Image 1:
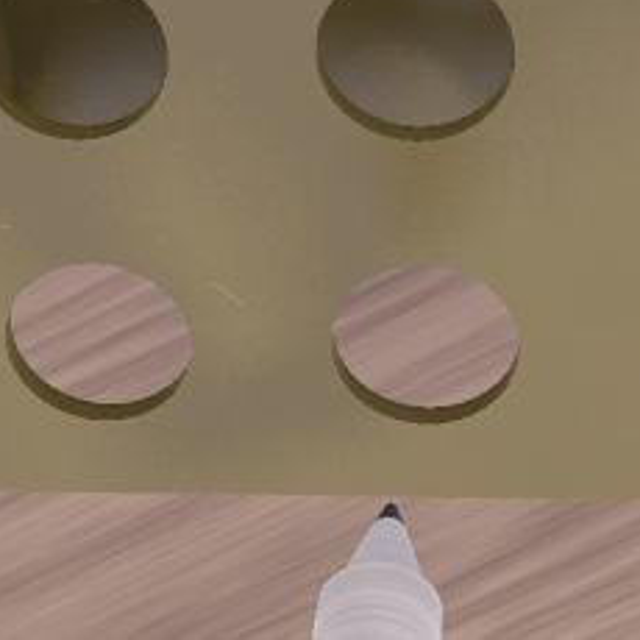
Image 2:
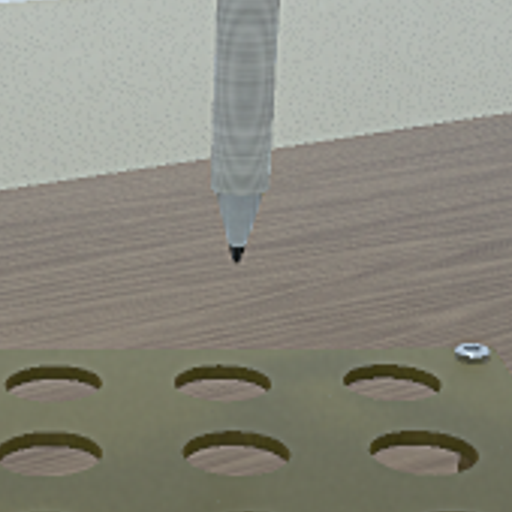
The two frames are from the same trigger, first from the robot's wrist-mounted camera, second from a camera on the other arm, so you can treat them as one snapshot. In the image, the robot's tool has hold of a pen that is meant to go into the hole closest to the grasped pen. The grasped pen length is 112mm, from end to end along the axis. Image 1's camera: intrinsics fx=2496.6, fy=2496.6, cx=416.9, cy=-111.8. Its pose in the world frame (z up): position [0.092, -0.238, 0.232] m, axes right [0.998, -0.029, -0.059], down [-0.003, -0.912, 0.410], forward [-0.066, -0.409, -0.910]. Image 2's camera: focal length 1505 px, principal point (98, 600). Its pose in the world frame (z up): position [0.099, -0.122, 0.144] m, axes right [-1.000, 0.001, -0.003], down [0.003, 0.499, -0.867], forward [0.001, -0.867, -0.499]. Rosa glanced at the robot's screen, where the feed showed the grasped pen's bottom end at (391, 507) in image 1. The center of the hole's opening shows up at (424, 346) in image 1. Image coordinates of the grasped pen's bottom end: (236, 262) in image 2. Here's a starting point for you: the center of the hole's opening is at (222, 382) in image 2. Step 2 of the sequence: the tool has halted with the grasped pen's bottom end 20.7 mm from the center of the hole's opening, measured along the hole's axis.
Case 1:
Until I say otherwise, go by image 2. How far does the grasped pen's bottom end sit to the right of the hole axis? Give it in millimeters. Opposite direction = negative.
1.5

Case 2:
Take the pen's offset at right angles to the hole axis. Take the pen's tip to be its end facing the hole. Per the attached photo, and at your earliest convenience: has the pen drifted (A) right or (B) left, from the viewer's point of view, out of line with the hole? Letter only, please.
A

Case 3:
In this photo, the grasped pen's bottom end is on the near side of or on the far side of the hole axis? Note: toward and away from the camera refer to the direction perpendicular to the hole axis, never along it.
far side

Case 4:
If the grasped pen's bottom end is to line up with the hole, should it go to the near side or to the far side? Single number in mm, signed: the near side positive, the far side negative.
1.5
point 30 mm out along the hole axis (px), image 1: (403, 568)
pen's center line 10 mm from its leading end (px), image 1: (382, 589)
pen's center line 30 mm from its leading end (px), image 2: (244, 75)
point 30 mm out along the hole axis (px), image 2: (229, 210)
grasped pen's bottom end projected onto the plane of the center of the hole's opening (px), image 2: (231, 379)
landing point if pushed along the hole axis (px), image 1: (407, 359)

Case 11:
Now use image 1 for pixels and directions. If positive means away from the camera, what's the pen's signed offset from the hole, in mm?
+1.6 mm
